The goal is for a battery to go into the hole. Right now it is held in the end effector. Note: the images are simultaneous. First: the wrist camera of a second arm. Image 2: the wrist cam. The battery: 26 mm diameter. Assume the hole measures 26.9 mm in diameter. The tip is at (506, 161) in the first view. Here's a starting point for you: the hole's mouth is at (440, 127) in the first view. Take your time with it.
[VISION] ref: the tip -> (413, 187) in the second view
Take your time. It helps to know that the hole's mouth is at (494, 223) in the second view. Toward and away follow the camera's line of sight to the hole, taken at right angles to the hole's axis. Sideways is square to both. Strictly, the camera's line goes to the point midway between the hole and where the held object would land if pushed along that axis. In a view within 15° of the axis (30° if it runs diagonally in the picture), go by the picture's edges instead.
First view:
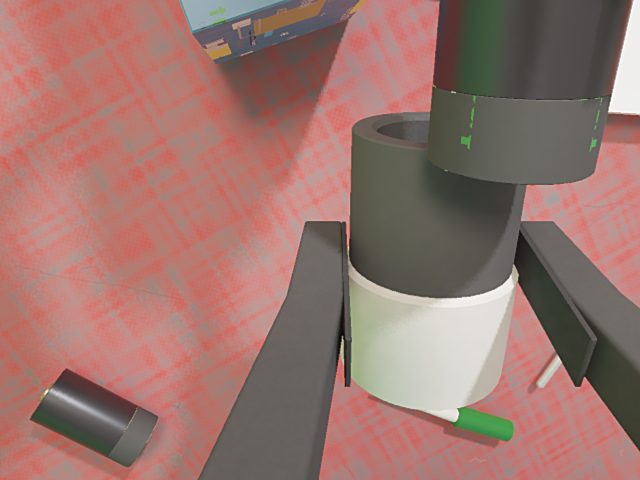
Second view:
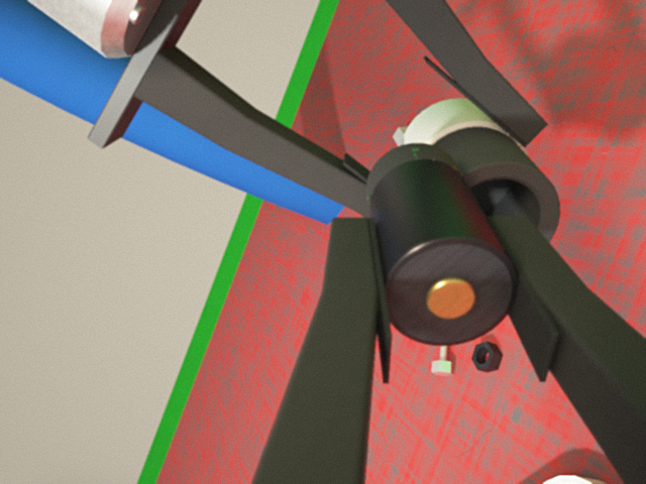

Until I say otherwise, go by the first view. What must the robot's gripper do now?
Shift the battery 12.4 mm left and 23.9 mm farther from the camera. Then slide it straight in.
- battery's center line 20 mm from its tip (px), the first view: (527, 29)
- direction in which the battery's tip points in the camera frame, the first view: [-0.01, 0.91, 0.41]
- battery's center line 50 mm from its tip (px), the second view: (450, 296)
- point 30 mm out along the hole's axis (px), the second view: (529, 283)
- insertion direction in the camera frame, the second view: [-0.01, -0.51, 0.86]
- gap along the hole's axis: 0.1 mm
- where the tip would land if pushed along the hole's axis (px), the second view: (413, 186)
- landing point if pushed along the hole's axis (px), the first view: (506, 162)

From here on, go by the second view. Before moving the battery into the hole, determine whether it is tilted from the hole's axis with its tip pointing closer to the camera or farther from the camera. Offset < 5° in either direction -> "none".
none
